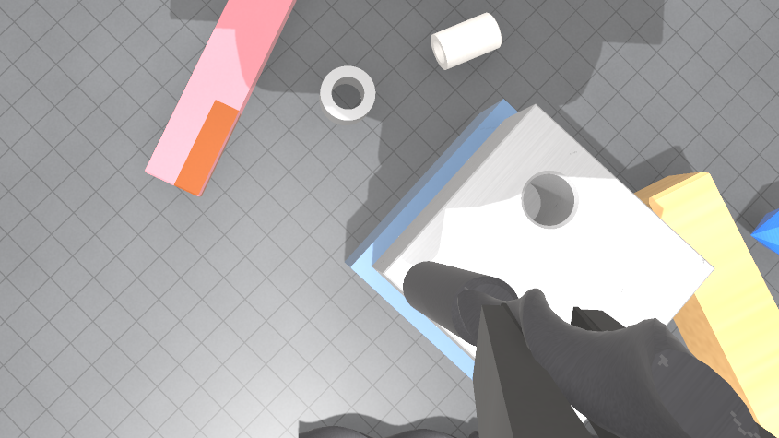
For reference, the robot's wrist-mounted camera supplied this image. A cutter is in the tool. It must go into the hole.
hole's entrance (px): [550, 199]
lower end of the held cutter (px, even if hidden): [427, 286]
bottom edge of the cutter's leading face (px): [425, 306]
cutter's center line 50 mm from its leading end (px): [502, 318]
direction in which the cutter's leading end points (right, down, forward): [-0.07, 0.06, 1.00]
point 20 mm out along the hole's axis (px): [584, 196]
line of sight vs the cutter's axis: 13°
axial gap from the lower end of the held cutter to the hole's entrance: 1.67 cm
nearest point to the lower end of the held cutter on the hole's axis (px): [577, 197]
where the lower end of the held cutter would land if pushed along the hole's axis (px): [414, 280]
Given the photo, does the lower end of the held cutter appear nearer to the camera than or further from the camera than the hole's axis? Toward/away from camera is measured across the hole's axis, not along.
nearer
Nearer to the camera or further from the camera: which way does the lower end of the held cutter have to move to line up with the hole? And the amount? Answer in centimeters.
further, 3.21 cm
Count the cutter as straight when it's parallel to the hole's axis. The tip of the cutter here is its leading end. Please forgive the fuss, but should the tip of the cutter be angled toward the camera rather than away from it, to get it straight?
No
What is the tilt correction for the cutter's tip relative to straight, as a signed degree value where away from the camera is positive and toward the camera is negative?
+2°
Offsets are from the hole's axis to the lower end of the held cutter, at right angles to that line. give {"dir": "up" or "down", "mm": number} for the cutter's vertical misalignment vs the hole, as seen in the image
{"dir": "down", "mm": 22.5}
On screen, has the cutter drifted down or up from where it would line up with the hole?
Down
